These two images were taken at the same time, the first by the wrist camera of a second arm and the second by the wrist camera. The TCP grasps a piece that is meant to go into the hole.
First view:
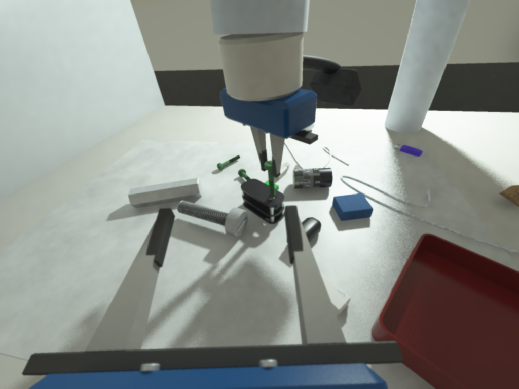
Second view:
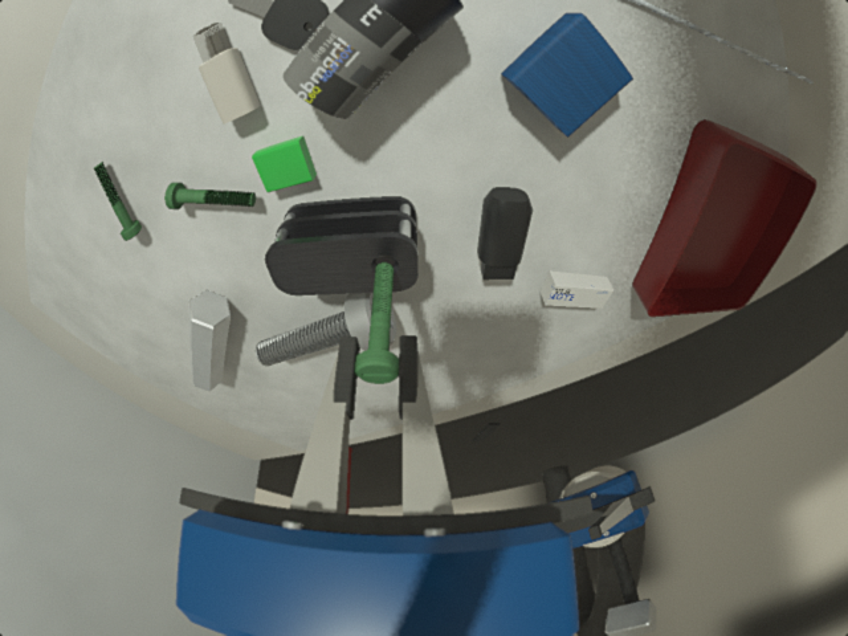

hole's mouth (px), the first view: (272, 197)
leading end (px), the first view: (272, 195)
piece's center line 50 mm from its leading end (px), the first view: (270, 164)
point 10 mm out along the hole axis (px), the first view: (272, 191)
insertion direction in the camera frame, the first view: [0.07, 0.77, 0.64]
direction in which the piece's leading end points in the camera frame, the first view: [0.10, 0.76, 0.64]
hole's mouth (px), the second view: (385, 266)
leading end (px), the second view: (384, 269)
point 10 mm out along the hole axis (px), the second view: (383, 281)
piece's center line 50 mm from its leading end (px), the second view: (377, 369)
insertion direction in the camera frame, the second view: [-0.04, -0.76, 0.65]
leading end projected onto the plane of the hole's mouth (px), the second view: (384, 265)
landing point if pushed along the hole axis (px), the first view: (272, 196)
